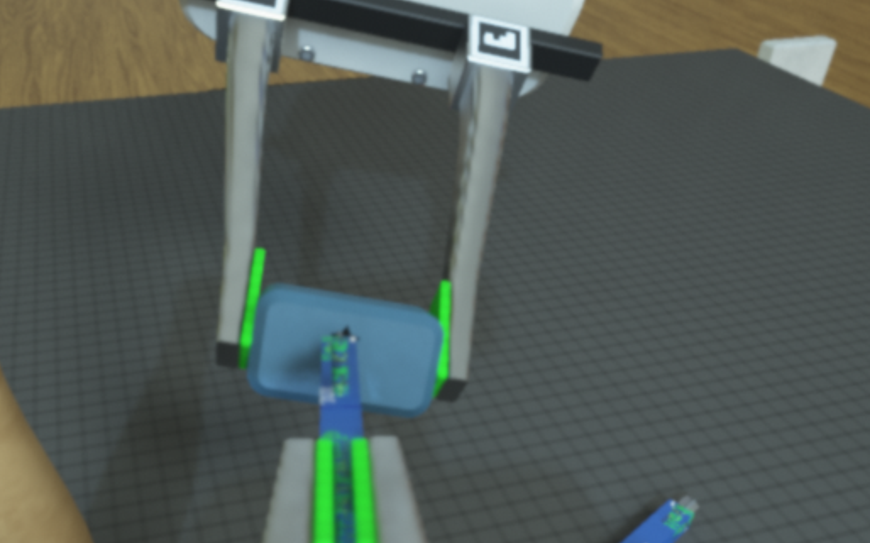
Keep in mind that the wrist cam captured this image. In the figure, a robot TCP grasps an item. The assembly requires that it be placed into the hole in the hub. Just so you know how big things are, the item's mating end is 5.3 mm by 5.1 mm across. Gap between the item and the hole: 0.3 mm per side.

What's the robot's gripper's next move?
Swing the item's rear end 3.2° right and 13.8° up in the image, pivoting on its tip. Twist it 11.7° clockwise, as seen from its rear end. Move the item 1.4 mm right. Then guide it straight in.
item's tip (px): (338, 341)
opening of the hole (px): (344, 340)
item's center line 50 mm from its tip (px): (342, 470)
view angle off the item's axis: 22.9°
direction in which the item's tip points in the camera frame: [-0.03, -0.51, 0.86]
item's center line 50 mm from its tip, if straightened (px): (361, 395)
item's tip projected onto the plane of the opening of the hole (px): (337, 339)
